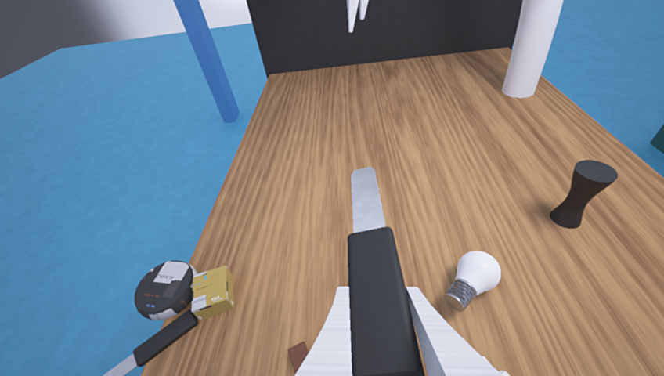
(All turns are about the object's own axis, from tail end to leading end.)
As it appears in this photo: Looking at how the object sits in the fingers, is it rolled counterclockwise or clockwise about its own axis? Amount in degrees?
14 degrees counterclockwise
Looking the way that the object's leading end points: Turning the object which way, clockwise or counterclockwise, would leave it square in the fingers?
clockwise
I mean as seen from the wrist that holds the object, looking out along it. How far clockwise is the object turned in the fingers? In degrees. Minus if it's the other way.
-14
